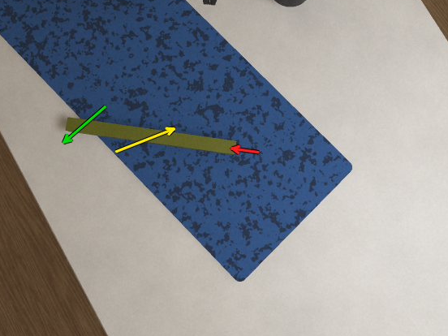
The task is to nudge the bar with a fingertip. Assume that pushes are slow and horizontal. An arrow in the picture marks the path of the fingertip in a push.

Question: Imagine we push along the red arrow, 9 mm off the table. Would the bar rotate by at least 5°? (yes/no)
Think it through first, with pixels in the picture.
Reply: The push goes from (258, 152) to (232, 148).
In the picture, it goes mostly left.
The center of mass is at (151, 136).
The push's line passes through the center of mass.
Pushing left, through the center of mass, slides it with almost no turn.
Answer: no
